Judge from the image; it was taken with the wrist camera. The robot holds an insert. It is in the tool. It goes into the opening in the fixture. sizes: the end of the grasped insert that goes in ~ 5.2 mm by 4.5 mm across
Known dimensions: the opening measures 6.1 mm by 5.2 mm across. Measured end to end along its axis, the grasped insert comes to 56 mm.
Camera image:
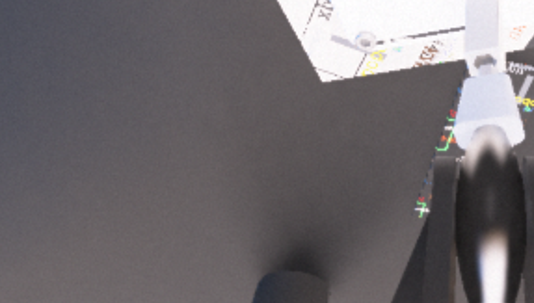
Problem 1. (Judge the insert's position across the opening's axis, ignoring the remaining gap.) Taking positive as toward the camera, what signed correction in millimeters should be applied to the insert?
+1.3 mm

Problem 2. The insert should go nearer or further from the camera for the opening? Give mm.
Nearer, 1.3 mm.
